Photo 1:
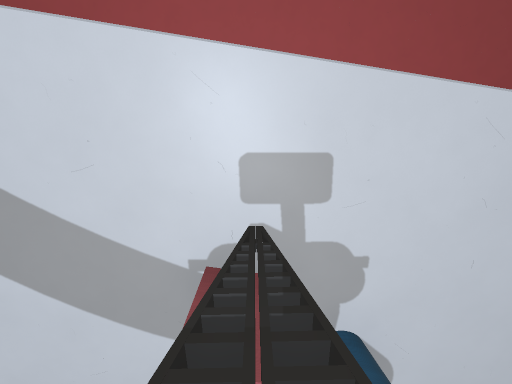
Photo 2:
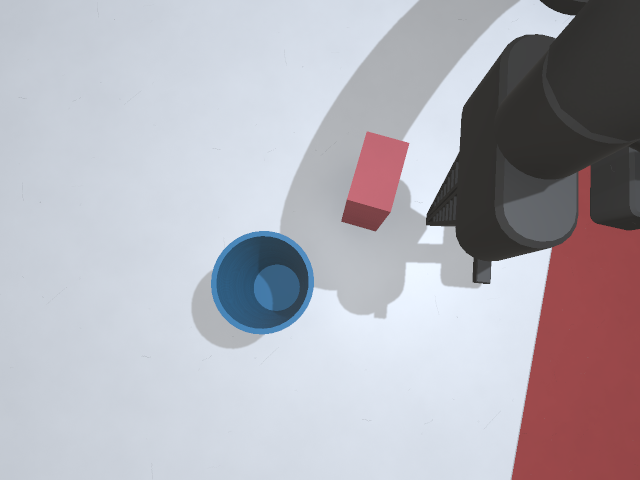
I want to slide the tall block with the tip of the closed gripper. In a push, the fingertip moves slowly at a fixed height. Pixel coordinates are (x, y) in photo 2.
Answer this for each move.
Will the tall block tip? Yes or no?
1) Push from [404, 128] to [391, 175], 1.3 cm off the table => No
